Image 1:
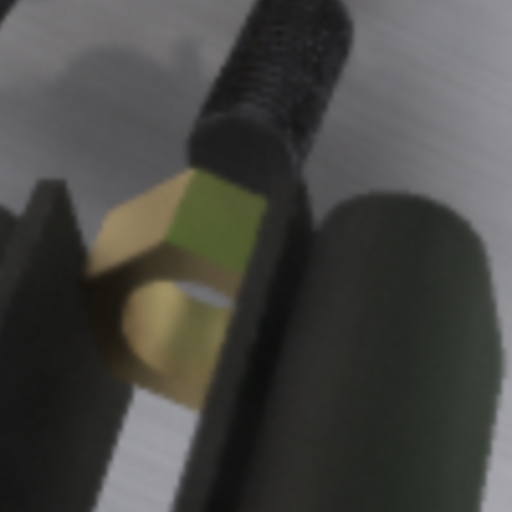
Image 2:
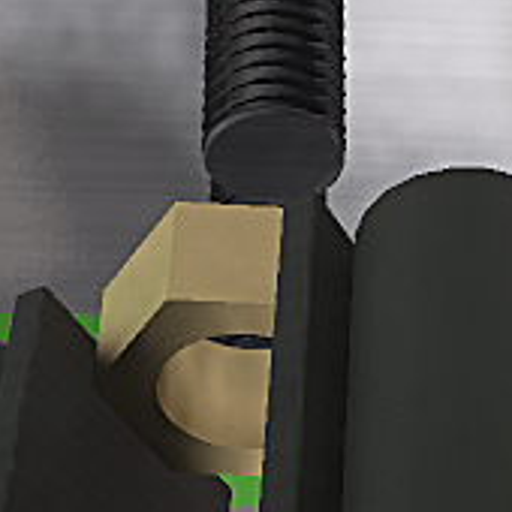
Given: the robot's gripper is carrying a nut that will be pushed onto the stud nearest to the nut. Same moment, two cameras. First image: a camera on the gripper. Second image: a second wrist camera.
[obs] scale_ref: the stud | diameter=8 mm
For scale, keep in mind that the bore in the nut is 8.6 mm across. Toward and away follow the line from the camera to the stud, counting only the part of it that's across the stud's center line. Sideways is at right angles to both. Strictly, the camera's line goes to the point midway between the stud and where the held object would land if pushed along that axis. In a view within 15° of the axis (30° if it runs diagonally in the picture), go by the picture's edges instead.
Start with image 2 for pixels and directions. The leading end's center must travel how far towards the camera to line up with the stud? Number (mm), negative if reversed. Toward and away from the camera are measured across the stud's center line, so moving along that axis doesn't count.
-0.3

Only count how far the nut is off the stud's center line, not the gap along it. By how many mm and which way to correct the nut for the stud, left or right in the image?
1.1 mm right

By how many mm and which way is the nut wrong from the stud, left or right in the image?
1.1 mm left

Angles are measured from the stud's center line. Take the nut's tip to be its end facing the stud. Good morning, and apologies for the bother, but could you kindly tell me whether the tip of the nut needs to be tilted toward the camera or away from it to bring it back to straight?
Toward

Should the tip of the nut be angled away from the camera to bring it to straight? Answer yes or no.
no

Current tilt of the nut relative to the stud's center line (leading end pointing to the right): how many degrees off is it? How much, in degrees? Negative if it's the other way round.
1.6
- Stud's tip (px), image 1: [240, 163]
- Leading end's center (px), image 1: [218, 257]
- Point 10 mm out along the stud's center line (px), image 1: [201, 252]
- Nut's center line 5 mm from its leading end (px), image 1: [198, 313]
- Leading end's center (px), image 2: [251, 293]
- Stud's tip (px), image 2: [274, 160]
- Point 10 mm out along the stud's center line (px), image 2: [272, 307]
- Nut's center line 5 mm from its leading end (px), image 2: [246, 366]
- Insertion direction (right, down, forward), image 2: [-0.05, -0.83, 0.56]
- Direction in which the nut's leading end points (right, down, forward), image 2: [-0.03, -0.76, 0.64]
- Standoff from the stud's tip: 9.3 mm
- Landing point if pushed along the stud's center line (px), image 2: [253, 155]
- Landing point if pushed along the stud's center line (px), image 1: [254, 173]

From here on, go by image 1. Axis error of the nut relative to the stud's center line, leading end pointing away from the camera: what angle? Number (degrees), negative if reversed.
-6.0

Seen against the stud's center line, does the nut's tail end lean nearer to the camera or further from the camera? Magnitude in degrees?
6.0° further
